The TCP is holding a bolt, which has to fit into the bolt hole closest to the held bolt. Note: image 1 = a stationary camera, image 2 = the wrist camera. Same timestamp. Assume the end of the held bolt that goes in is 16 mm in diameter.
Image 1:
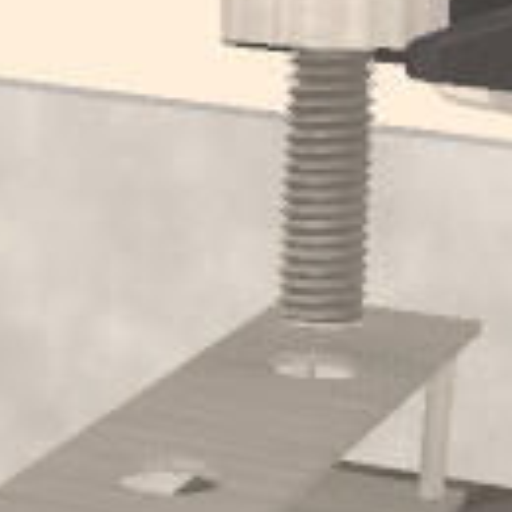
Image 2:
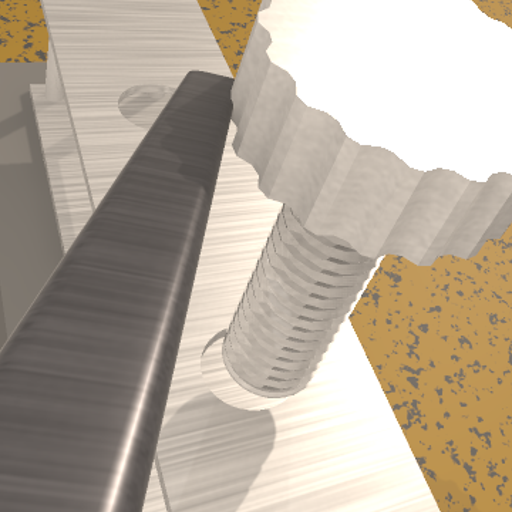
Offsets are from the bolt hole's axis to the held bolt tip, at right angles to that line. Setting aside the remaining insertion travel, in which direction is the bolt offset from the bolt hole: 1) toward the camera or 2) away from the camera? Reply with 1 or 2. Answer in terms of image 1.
2
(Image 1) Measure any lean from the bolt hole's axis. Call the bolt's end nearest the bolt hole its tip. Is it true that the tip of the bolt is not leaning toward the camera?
No
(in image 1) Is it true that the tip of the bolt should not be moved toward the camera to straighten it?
Yes
